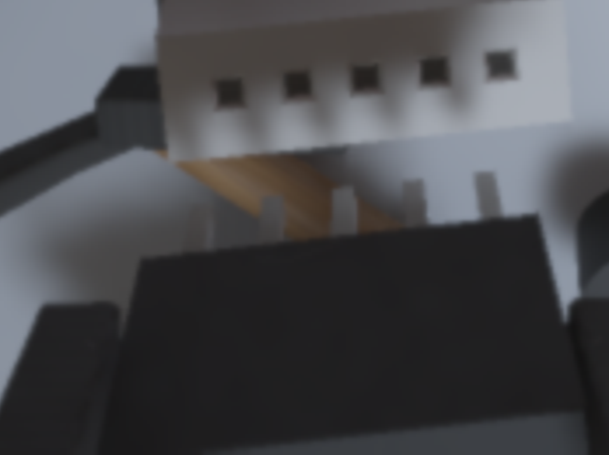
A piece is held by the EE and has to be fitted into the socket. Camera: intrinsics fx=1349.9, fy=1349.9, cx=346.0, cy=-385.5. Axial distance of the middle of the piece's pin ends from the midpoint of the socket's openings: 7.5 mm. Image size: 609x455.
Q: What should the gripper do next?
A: Swing the piece's rear end 2.0° right, pivoting on its leading end. Move the piece 3.7 mm right and 10.0 mm toward the camera. Then slide it straight in.
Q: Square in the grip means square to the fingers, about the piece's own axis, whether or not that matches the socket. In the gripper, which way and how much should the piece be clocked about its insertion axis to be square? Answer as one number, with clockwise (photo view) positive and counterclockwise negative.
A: 6.5°
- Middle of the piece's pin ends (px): (343,197)
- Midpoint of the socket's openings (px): (365,79)
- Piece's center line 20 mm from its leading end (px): (344,315)
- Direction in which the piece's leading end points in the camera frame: [-0.01, -0.15, 0.99]
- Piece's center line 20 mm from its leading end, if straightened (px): (351,315)
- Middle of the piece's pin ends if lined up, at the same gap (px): (369,112)
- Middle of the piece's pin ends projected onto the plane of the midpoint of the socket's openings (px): (341,161)
